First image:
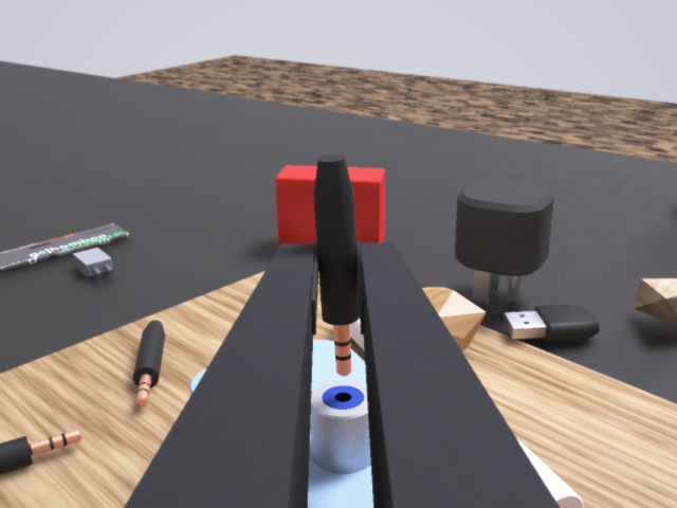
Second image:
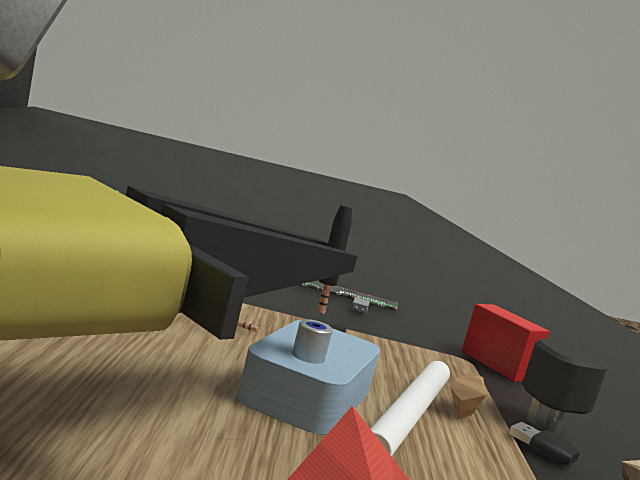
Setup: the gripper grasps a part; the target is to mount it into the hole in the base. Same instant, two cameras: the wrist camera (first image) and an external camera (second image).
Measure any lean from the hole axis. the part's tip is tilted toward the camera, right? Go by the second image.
yes

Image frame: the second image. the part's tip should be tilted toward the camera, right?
no

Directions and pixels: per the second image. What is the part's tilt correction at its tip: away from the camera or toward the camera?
The tip needs 2° away from the camera.
